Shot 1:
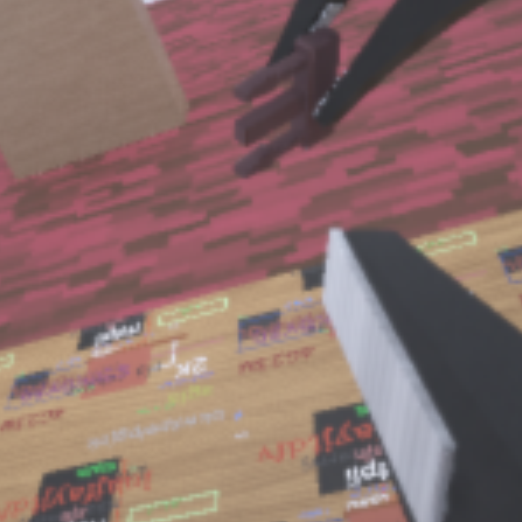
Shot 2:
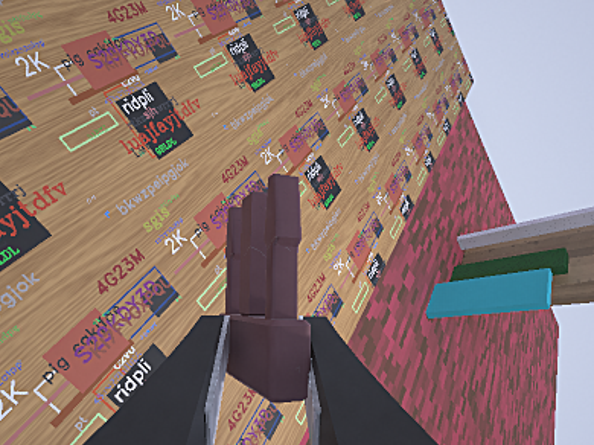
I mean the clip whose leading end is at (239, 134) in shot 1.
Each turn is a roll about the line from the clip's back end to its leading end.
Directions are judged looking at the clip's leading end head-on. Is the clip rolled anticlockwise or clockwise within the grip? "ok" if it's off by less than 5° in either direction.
Anticlockwise
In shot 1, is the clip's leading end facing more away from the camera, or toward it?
Toward
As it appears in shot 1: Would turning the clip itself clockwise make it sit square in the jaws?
Yes
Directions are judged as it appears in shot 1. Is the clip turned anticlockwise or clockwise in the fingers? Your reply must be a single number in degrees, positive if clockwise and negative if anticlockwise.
-21
